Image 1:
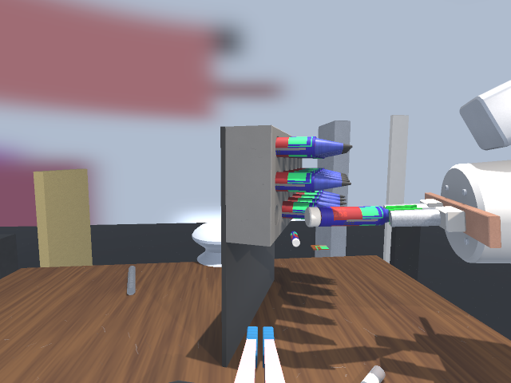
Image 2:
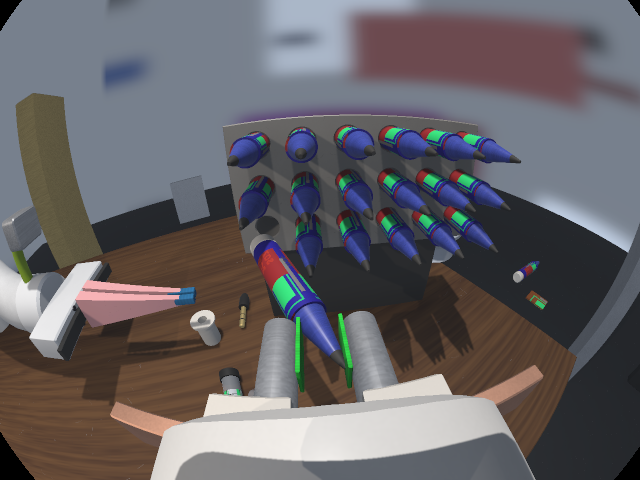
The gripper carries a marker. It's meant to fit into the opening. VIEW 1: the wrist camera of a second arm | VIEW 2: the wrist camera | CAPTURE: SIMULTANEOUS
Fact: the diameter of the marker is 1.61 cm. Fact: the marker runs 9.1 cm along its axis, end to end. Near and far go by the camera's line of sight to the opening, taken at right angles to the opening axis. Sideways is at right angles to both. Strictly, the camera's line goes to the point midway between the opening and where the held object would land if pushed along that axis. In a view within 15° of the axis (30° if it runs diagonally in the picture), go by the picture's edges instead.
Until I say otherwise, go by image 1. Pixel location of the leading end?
(307, 216)
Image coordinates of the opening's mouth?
(277, 215)
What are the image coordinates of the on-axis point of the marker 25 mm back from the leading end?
(336, 216)
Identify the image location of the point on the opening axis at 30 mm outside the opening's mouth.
(313, 217)
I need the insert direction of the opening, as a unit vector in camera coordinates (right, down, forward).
[-0.96, -0.03, 0.28]
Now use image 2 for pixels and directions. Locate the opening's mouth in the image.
(267, 227)
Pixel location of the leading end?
(262, 245)
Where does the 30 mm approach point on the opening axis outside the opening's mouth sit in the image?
(261, 250)
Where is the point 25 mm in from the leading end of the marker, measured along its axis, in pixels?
(275, 266)
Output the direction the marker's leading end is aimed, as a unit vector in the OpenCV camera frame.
[-0.49, -0.40, 0.78]
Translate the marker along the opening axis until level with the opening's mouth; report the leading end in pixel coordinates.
(267, 226)
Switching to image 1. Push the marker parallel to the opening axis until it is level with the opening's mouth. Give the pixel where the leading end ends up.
(277, 214)
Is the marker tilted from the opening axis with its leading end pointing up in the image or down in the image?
down
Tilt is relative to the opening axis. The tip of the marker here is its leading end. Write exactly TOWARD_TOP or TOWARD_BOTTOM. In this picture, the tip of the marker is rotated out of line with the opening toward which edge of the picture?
TOWARD_BOTTOM
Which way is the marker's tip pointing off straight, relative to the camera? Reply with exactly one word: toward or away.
toward
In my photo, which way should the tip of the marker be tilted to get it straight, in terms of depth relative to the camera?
Away from the camera
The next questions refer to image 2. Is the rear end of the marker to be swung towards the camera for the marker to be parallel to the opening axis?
no
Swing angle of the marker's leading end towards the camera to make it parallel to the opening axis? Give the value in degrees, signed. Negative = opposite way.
10
